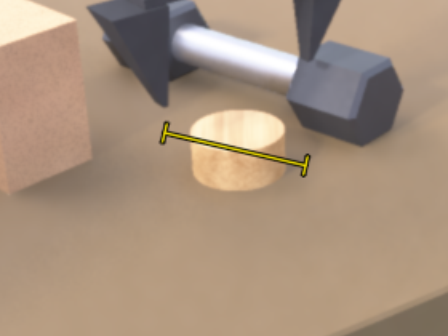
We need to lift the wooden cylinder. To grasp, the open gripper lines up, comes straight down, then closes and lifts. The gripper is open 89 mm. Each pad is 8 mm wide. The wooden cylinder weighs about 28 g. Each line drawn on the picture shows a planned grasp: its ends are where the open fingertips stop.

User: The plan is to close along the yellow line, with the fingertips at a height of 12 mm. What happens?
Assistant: It's held firmly, and lifts cleanly.
